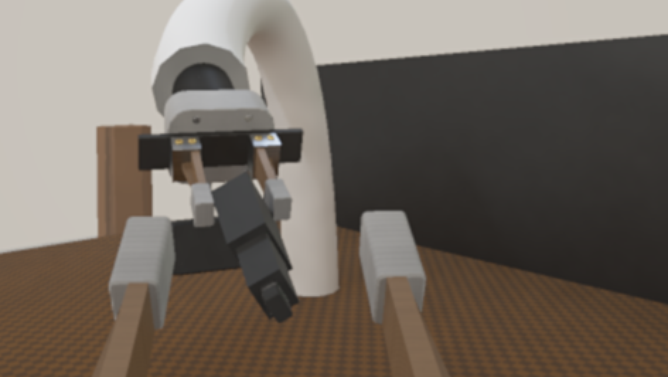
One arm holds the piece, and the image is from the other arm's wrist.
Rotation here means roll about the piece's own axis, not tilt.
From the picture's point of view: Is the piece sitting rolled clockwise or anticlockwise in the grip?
anticlockwise
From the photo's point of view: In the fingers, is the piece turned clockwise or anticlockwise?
anticlockwise
